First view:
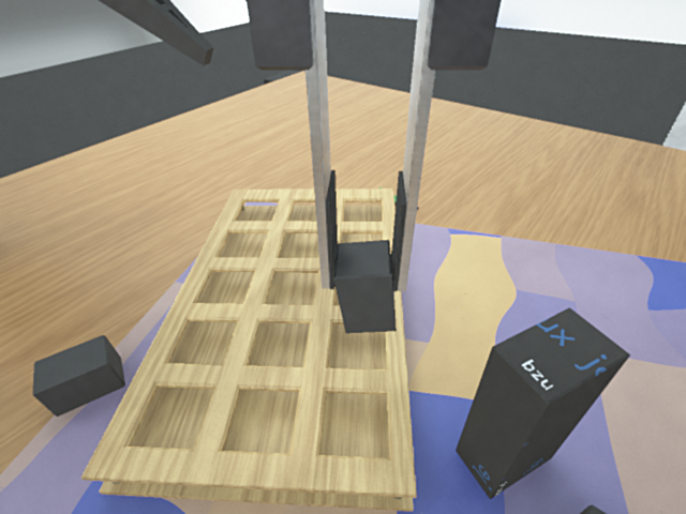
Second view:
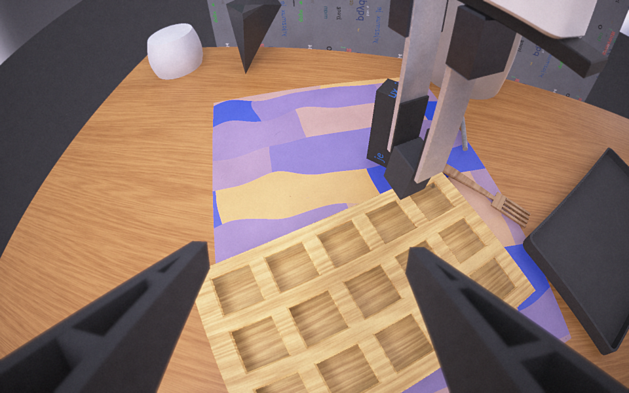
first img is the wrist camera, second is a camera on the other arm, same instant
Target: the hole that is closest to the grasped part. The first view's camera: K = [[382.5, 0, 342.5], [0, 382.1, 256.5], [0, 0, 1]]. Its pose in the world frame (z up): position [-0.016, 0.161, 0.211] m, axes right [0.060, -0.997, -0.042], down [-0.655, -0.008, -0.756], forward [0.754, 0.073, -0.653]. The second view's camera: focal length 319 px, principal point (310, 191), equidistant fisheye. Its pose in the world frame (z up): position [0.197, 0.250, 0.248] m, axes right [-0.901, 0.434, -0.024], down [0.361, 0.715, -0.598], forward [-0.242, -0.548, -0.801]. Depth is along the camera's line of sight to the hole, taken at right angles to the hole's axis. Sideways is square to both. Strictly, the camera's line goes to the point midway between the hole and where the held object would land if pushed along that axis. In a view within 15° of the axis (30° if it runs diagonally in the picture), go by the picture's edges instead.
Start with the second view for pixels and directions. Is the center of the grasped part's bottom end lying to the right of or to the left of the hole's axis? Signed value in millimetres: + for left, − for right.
-0.1

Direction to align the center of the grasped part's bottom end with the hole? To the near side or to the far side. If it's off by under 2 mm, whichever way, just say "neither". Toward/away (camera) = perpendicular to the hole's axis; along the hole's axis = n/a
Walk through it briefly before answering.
The second view: bottom at (403, 182), hole at (391, 219)
The first view: bottom at (371, 314), hole at (358, 343)
Let g be the gap along the axis, d the offset away from the second view's camera, and s the offset to the right in the second view
s ≈ 0.1 mm
In the second view it looks 25.4 mm out along the axis: 0.56 g + 0.83 d = 25.4
In the first view it looks 11.8 mm out along the axis: 0.59 g - 0.64 d - 0.48 s = 11.8
Solving: g = 30.8 mm, d = 9.8 mm
So: near side

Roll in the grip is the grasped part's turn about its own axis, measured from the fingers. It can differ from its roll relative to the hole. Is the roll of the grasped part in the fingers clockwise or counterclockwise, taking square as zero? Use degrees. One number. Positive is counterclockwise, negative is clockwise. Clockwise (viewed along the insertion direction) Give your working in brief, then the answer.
Across its bottom, its midline runs from (396, 172) to (411, 194)
Square in the fingers, that would run from (396, 172) to (411, 194)
So it's rolled about 0°
So: 0

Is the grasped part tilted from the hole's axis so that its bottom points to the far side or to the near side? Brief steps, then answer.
If it were straight, the grasped part would be seen about 41° from end-on
It's seen about 37° from end-on
Its rear end leans 41 - 37 = 4° to the near side, so its bottom points to the far side
So: far side
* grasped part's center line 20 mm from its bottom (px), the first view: (366, 280)
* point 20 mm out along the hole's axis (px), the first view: (357, 316)
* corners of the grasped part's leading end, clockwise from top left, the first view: (350, 299), (392, 296), (394, 331), (347, 333)
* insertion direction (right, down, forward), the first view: [0.04, 0.76, 0.65]
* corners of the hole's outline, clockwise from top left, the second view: (365, 212), (396, 198), (416, 226), (385, 242)
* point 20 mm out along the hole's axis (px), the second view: (396, 203)
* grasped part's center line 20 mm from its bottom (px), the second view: (412, 165)
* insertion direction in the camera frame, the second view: [0.02, 0.60, 0.80]
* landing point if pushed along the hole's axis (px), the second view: (395, 208)
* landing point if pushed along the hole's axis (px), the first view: (370, 356)

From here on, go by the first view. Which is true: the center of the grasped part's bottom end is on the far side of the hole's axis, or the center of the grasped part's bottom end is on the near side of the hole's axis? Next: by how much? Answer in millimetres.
7.9 mm to the near side

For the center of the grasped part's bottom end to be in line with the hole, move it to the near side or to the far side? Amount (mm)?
7.9 mm to the far side

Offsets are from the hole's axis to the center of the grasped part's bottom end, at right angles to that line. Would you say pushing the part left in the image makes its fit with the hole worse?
No
